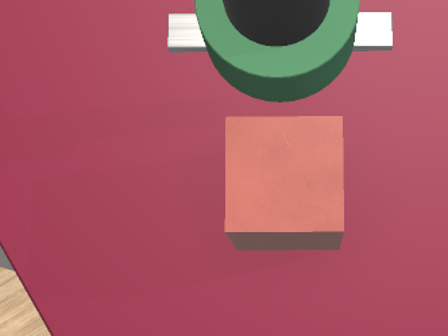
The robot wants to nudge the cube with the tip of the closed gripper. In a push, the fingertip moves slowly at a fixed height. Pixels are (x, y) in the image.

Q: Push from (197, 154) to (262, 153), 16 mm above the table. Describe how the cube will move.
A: It slides, and turns clockwise by about 20° (seen from above).
